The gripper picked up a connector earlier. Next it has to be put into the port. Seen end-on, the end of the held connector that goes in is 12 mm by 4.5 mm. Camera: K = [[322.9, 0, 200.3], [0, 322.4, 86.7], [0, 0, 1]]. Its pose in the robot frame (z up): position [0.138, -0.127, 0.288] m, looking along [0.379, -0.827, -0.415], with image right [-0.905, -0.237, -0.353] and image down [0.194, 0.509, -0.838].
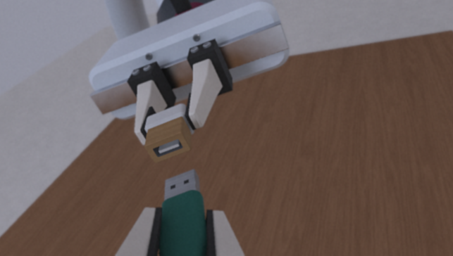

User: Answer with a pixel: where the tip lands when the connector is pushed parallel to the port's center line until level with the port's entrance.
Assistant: (183, 142)
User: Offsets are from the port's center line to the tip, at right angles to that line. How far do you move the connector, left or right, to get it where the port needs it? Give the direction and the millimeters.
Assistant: 6.6 mm left
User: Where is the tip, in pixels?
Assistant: (182, 178)
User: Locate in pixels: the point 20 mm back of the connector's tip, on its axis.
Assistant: (182, 219)
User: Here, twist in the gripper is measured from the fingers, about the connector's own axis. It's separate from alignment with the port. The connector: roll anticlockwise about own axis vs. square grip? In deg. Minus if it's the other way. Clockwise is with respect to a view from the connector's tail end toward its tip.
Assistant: 26
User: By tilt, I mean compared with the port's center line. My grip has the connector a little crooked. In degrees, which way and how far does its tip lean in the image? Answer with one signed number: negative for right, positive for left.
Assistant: 2°
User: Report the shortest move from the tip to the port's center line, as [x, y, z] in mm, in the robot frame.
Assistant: [7.1, 2.1, -0.3]
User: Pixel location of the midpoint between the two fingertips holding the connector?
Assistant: (183, 220)
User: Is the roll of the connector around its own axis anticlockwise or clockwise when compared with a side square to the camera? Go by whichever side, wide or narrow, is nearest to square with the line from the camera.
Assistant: anticlockwise
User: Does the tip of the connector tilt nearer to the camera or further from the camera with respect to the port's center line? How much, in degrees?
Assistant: 3 deg further
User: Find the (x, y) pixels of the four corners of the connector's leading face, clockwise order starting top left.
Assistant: (165, 179), (194, 168), (199, 177), (170, 188)
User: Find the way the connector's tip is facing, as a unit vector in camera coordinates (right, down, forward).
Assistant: [-0.06, -0.39, 0.92]
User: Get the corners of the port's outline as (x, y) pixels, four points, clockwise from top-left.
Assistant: (152, 148), (178, 138), (183, 147), (157, 157)
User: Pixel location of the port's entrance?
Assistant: (167, 148)
